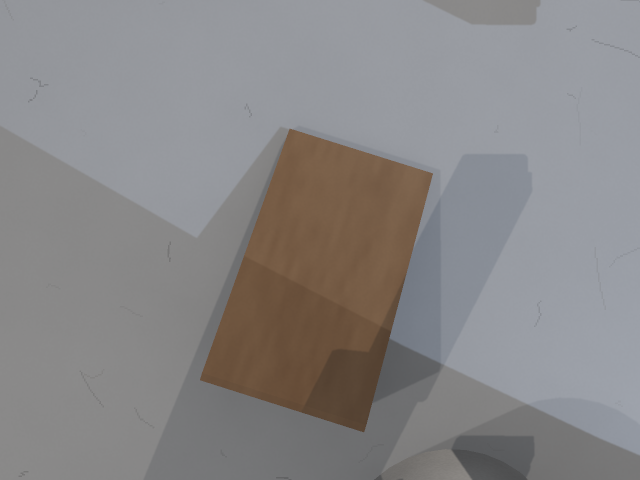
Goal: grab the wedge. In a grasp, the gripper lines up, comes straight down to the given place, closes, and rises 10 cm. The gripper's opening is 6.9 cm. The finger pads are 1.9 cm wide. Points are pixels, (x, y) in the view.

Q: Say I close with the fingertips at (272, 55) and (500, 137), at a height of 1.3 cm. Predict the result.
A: The fingers miss it, and close on air.
